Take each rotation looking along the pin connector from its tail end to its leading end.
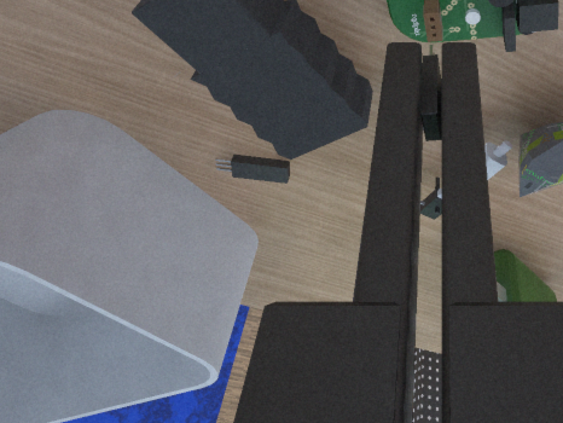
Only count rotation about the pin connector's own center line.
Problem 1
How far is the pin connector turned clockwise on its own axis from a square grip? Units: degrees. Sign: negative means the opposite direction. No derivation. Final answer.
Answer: -6
